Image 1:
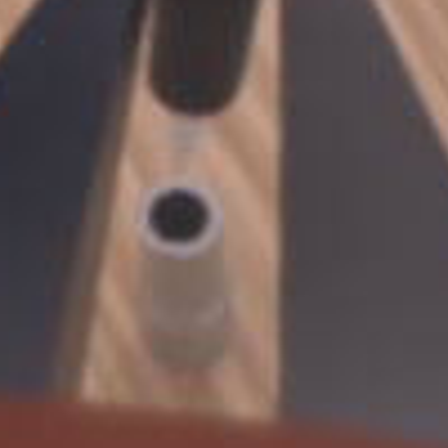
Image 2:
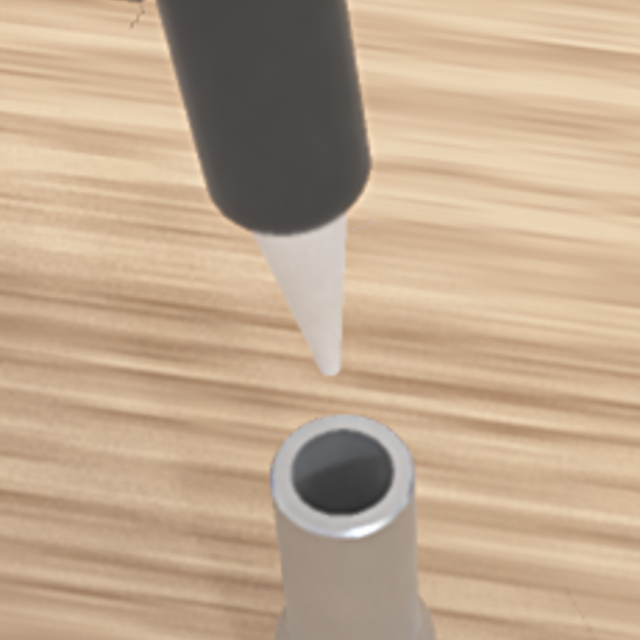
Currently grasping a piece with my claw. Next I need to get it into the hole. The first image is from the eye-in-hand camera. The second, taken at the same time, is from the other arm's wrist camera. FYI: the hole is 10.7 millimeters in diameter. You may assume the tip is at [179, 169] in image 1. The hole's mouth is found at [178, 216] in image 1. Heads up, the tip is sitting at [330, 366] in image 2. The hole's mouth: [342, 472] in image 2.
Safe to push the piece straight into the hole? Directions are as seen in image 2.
No. Tilt the piece's back end 4 degrees right and 4 degrees away from the camera, pivoting on its tip. Then guide it straight in.

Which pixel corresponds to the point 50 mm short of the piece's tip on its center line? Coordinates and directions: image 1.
[205, 4]

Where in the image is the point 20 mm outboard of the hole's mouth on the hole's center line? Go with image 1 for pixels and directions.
[174, 166]

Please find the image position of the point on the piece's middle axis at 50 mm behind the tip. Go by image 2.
[255, 14]

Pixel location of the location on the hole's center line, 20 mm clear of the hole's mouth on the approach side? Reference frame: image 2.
[333, 356]

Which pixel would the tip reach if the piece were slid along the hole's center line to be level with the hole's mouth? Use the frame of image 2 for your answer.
[338, 476]

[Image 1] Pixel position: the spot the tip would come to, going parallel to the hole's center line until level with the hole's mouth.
[182, 216]

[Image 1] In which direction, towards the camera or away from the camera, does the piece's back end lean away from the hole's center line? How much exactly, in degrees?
towards, 1 degree
